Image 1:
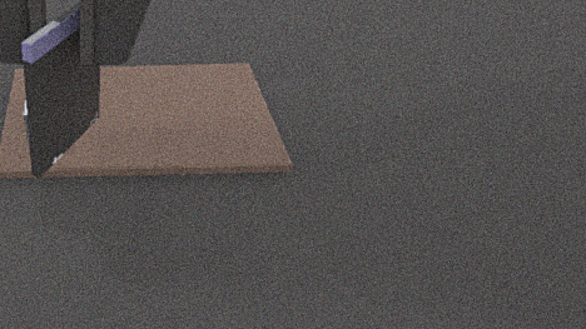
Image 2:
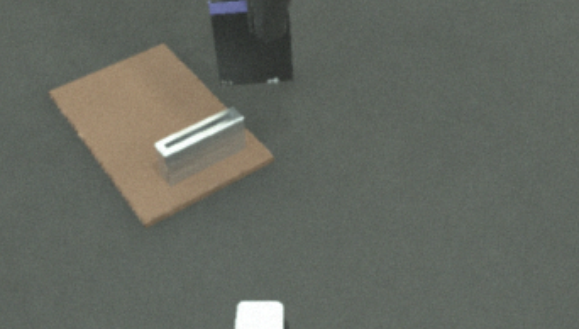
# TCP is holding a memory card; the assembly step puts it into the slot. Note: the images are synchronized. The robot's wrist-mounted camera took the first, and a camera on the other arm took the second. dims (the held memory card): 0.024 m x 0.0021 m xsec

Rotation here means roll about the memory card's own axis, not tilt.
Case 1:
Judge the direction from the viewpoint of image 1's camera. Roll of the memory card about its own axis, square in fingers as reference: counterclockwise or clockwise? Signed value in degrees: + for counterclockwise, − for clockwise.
-32

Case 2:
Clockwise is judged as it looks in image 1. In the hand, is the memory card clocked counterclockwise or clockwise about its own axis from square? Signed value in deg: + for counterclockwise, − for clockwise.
-32

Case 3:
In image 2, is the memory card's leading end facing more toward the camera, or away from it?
away
